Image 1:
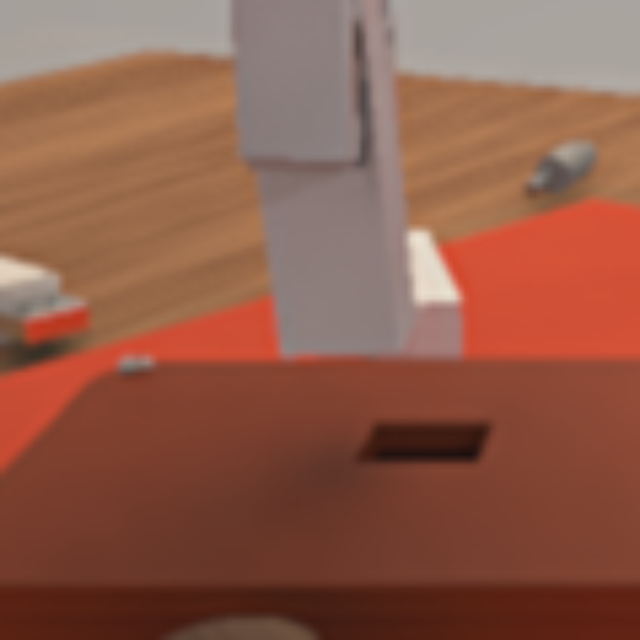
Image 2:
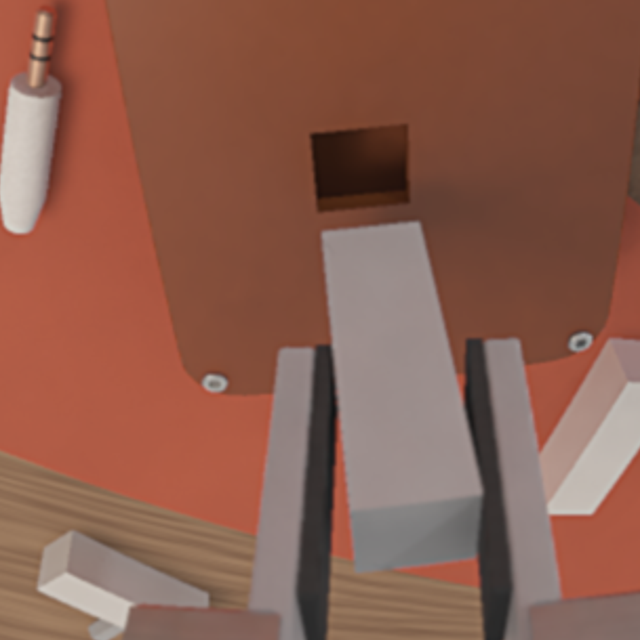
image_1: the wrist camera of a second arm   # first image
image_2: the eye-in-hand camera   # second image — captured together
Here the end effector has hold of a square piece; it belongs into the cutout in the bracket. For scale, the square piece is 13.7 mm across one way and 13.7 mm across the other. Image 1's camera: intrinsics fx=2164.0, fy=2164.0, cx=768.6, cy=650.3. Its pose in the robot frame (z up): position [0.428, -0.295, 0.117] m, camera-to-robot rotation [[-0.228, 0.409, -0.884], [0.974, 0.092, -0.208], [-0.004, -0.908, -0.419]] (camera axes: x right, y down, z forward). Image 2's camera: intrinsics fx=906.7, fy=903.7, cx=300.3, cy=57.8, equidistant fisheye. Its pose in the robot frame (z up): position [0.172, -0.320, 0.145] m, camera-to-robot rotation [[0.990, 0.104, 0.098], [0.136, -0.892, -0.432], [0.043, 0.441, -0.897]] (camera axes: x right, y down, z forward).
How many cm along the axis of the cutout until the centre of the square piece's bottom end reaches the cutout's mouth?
1.28 cm
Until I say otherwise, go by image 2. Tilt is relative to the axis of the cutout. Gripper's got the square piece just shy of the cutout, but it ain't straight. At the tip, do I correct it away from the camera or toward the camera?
Away
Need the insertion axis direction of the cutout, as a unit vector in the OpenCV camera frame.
[-0.04, -0.44, 0.90]
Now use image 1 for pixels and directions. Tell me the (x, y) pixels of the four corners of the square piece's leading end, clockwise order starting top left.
(304, 323), (417, 319), (399, 352), (281, 356)
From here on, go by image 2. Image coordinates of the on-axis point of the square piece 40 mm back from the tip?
(409, 490)
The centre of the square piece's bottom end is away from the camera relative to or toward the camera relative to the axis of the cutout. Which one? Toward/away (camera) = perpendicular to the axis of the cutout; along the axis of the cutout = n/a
Away
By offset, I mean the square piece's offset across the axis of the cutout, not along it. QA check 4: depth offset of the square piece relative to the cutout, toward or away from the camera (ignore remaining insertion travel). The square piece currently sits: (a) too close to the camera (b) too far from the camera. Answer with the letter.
b
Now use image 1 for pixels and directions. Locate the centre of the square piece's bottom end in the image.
(351, 337)
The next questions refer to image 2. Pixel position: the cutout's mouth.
(361, 169)
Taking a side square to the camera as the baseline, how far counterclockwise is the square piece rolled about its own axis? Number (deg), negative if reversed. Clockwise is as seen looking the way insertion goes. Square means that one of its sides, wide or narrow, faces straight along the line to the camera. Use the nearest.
-5
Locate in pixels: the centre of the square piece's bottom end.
(372, 263)
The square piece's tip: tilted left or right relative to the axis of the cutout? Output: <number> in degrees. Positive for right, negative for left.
0
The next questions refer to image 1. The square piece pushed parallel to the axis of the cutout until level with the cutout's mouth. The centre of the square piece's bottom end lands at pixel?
(360, 440)
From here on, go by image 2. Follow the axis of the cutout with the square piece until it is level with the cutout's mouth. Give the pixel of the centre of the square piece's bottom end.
(363, 211)
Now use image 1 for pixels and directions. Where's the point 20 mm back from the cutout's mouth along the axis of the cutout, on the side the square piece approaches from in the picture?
(413, 278)
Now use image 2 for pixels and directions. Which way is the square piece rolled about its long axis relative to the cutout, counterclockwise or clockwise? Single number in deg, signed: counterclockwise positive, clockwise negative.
0
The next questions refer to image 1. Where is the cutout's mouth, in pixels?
(425, 440)
